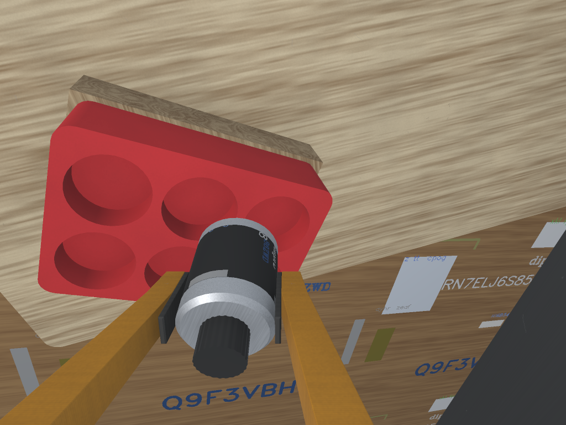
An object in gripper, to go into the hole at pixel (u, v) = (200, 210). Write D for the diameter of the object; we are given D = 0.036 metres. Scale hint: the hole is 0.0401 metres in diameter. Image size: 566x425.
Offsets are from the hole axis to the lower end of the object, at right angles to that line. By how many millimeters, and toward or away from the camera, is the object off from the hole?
1.1 mm toward the camera.
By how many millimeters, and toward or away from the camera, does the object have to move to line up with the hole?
1.1 mm away from the camera.
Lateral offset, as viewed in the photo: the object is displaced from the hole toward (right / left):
Right
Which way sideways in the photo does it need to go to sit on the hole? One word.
left
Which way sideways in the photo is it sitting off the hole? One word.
right
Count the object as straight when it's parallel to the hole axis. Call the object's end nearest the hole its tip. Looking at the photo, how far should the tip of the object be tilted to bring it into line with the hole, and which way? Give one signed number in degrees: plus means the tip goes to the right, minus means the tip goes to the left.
-13.2°
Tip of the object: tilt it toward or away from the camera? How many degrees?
Away, 1.5°
